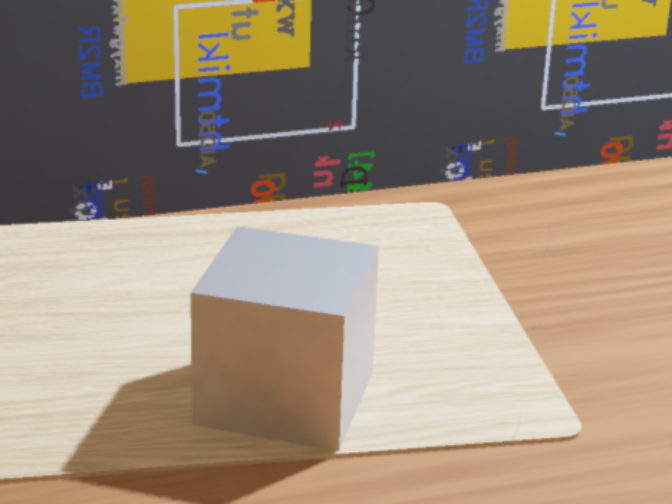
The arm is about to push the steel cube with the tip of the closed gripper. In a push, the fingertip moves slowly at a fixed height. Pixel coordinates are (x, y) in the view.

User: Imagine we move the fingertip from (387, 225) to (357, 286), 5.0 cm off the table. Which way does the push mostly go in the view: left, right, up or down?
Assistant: down

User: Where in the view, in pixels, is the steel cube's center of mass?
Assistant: (286, 334)

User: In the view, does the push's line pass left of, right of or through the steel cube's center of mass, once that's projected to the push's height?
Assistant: Right of it

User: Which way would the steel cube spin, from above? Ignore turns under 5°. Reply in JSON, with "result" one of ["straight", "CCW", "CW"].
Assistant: {"result": "CW"}
